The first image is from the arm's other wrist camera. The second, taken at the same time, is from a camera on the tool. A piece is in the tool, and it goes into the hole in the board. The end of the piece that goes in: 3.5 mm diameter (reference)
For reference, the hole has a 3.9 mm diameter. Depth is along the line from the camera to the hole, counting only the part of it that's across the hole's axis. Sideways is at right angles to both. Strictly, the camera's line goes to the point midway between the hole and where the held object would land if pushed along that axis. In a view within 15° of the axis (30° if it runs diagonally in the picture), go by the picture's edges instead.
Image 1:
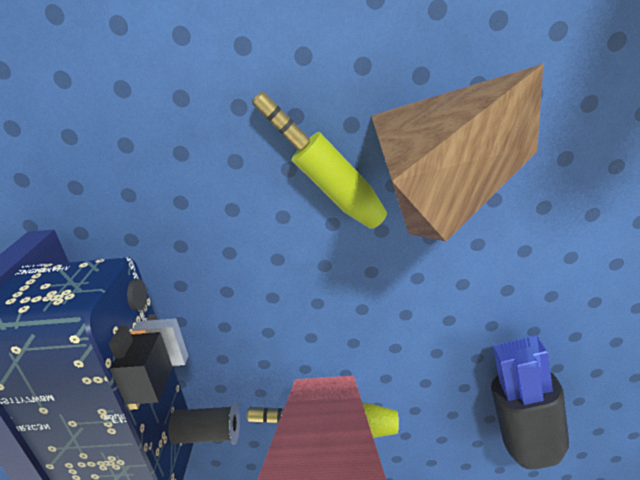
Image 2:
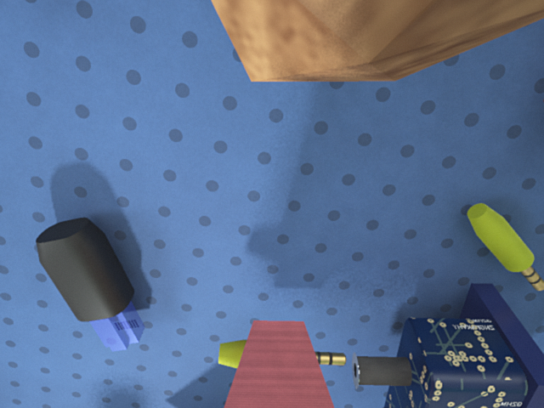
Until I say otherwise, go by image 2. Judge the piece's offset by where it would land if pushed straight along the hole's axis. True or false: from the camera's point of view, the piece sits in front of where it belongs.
False
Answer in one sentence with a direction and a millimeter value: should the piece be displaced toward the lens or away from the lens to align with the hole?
It should be displaced 1 mm toward the lens.
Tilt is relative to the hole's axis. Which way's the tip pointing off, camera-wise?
Away from the camera.
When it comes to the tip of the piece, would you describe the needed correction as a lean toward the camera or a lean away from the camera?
Toward
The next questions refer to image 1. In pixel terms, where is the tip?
(247, 413)
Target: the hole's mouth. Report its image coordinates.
(234, 423)
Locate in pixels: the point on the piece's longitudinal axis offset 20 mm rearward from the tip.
(327, 418)
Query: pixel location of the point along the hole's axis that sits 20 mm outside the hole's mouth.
(315, 418)
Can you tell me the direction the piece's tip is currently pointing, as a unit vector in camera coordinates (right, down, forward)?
[-1.00, -0.03, 0.05]
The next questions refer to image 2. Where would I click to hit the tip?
(345, 359)
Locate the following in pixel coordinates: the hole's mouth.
(355, 370)
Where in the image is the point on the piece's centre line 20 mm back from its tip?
(278, 356)
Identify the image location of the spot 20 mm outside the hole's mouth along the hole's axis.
(286, 368)
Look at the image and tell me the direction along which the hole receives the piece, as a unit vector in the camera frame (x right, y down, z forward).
[1.00, 0.02, -0.01]
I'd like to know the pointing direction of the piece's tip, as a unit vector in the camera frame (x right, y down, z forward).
[0.99, 0.08, 0.08]
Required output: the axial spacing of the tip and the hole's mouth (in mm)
3
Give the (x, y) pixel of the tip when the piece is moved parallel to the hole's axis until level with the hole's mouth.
(353, 359)
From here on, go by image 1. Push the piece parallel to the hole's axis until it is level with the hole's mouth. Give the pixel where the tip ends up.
(237, 414)
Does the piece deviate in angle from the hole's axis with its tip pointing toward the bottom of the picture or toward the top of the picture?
Up
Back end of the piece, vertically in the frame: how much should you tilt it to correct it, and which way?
6°, up
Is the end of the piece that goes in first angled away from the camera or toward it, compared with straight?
toward
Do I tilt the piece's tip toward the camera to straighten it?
No.
